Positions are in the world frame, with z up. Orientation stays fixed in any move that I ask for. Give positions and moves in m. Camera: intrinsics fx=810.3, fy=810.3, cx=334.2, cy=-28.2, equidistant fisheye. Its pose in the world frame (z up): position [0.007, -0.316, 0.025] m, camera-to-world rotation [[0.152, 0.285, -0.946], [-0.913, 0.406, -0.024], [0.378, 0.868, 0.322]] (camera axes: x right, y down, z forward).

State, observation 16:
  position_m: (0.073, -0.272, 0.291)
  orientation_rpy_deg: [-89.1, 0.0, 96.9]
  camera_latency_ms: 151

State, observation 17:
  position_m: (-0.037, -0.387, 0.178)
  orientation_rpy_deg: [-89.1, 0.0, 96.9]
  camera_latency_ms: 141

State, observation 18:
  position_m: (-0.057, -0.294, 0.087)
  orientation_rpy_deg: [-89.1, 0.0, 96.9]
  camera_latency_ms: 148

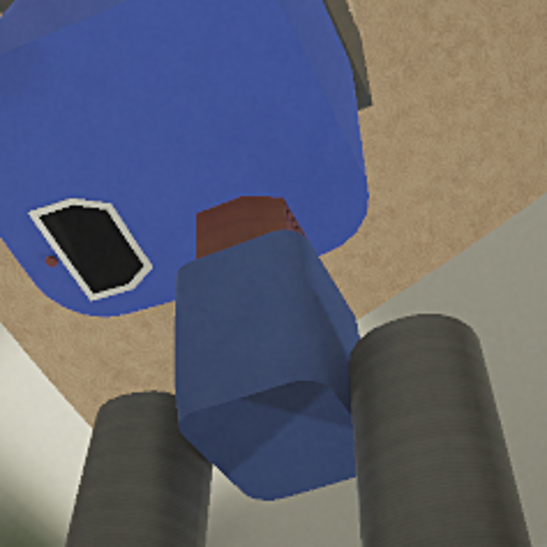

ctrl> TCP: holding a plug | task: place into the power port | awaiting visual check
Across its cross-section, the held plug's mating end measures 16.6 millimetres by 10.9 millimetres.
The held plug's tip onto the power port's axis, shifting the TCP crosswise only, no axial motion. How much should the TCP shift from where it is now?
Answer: (-0.004, 0.029, 0.001)

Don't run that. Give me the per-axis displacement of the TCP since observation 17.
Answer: (-0.020, 0.093, -0.091)
